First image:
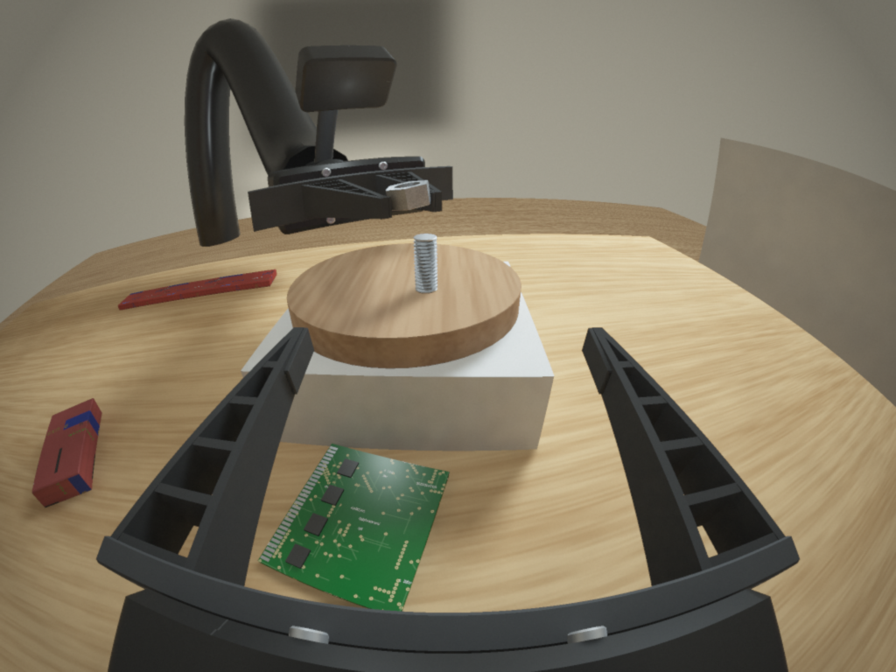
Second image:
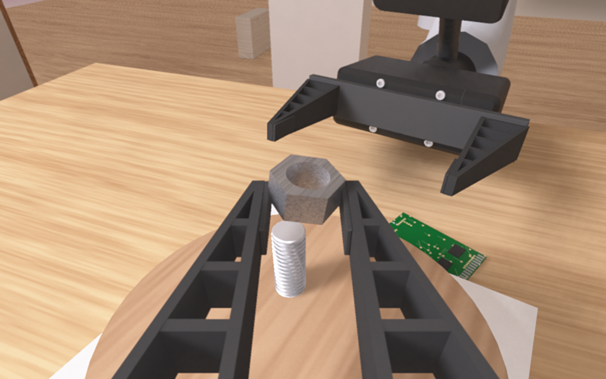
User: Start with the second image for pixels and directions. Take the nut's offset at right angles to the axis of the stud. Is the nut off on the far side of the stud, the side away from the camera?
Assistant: No

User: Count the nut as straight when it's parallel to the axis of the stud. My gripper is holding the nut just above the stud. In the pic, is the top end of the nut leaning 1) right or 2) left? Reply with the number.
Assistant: 1

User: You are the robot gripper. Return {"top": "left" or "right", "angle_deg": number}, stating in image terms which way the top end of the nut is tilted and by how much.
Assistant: {"top": "right", "angle_deg": 8}

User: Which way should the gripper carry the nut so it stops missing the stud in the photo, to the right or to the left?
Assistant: It should carry it to the left.

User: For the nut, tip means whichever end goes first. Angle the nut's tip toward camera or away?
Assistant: toward

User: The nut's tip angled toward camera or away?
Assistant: away
